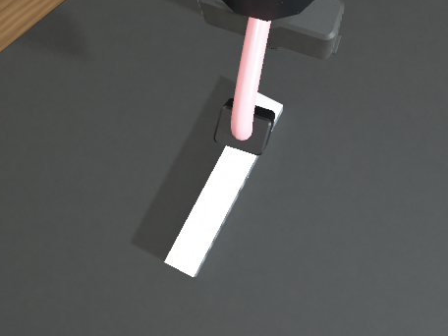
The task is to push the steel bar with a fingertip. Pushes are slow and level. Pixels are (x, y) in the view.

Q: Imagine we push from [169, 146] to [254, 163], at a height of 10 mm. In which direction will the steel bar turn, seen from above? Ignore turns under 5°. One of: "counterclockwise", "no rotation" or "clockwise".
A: clockwise
